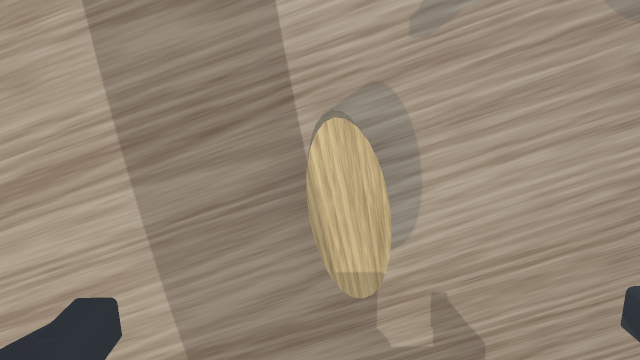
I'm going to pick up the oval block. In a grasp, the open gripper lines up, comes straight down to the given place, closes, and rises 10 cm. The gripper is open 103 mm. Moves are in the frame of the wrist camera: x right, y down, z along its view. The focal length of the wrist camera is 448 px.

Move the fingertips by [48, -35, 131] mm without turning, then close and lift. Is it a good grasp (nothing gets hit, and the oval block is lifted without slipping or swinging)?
No

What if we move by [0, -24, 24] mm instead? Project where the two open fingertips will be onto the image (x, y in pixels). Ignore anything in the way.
[162, 194] and [558, 186]

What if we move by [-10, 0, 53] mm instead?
[163, 267] and [481, 260]
